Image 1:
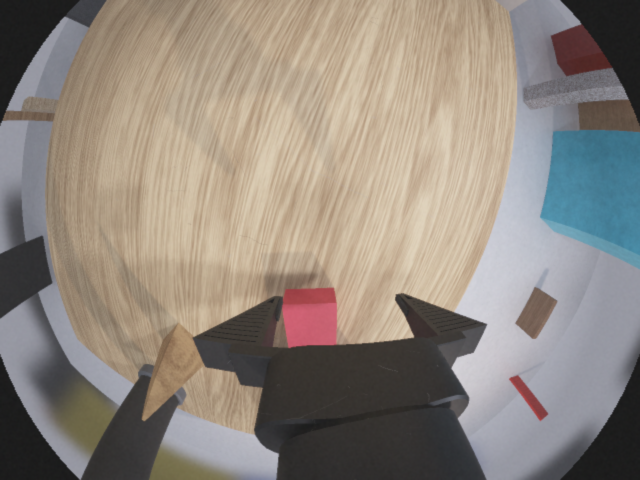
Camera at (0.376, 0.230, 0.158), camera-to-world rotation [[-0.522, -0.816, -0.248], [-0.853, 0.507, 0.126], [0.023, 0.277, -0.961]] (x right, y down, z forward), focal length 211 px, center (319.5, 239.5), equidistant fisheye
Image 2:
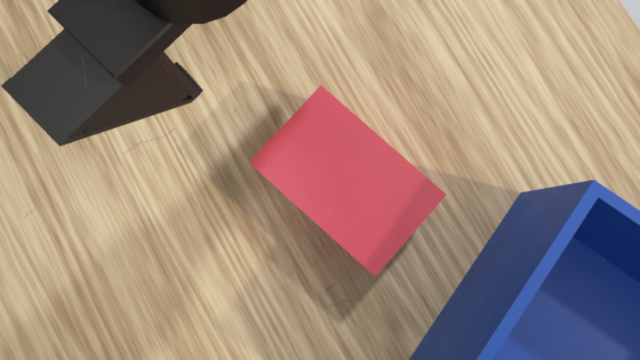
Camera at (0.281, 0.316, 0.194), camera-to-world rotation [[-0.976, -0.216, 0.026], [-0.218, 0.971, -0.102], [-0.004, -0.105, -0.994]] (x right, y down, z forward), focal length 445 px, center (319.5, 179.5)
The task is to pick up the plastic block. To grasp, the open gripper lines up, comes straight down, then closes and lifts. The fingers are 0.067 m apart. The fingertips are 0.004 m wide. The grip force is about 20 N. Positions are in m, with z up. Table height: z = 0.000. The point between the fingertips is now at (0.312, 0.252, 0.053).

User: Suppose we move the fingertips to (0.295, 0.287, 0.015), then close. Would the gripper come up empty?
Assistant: No.

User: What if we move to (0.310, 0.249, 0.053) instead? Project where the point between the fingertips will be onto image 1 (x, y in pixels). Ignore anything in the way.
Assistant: (346, 299)

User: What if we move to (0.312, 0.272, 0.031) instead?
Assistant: (311, 295)

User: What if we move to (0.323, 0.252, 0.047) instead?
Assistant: (330, 280)

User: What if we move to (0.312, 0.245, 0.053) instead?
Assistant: (351, 293)
